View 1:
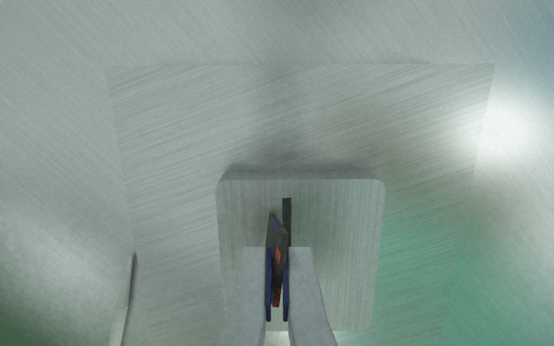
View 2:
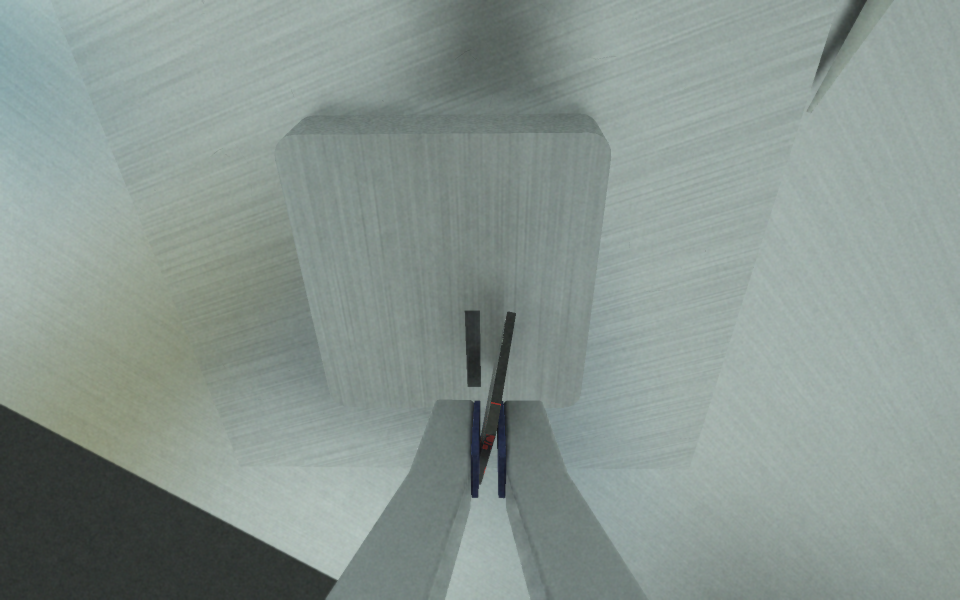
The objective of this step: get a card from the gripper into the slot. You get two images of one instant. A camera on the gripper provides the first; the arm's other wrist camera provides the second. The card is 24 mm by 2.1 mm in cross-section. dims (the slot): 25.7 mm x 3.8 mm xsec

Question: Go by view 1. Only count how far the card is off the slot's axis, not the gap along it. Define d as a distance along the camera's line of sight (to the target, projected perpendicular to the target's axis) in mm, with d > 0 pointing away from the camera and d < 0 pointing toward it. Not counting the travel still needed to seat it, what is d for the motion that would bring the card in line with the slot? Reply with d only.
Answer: -5.3

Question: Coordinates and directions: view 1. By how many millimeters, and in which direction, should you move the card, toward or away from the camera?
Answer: 5.3 mm toward the camera

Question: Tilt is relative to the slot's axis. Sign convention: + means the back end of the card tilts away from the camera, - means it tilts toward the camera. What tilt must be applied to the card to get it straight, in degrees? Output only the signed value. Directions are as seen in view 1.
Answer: +13

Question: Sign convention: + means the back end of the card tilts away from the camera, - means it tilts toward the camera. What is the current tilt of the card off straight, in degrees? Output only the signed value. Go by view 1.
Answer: -13

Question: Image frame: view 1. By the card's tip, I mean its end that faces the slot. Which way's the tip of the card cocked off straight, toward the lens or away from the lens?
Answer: Away

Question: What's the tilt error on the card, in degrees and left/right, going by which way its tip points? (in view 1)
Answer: 9° left

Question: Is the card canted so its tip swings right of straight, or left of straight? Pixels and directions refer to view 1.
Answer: Left

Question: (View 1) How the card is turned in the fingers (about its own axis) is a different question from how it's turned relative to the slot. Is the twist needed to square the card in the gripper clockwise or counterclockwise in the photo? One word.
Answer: counterclockwise

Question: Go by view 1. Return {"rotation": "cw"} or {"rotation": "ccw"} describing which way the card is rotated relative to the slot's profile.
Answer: {"rotation": "cw"}

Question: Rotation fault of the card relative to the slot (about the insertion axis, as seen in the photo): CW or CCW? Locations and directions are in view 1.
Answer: CW

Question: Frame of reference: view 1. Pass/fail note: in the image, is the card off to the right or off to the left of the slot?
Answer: Off to the left

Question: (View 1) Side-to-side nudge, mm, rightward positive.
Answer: 7.8 mm
